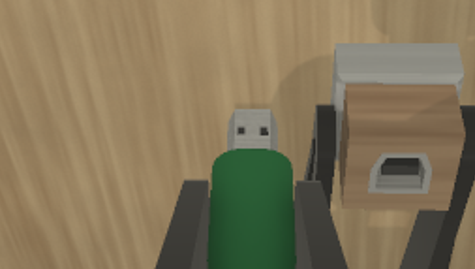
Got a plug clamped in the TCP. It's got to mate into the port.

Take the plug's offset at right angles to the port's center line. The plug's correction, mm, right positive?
24.3 mm

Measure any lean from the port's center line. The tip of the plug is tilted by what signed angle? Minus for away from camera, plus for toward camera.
-2°

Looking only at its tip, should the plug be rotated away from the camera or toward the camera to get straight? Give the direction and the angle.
Toward the camera, 2°

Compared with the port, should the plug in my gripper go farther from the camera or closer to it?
It should go farther from the camera.

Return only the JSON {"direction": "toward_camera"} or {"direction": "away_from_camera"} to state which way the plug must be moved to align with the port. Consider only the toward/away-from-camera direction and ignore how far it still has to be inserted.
{"direction": "away_from_camera"}

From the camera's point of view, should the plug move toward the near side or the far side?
Toward the far side.
